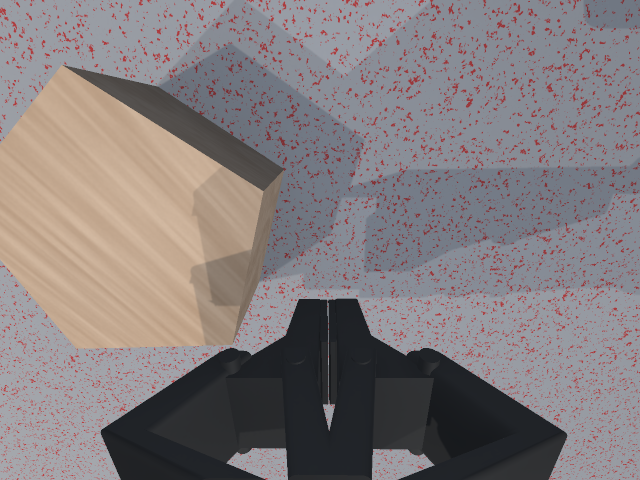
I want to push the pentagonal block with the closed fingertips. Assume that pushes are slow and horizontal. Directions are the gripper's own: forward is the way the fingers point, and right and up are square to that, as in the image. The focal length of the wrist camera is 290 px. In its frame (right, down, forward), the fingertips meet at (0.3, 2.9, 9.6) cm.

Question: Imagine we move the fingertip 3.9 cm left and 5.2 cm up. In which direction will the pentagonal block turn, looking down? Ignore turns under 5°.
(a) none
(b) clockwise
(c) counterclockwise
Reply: c

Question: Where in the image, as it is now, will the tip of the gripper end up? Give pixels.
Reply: (179, 170)

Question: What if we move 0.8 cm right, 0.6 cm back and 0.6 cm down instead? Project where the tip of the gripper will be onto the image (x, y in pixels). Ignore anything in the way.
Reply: (354, 356)

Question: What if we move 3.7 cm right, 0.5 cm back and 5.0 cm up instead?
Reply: (478, 175)

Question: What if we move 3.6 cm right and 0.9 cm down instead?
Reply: (433, 351)

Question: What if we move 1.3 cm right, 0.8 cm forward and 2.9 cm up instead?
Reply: (366, 238)
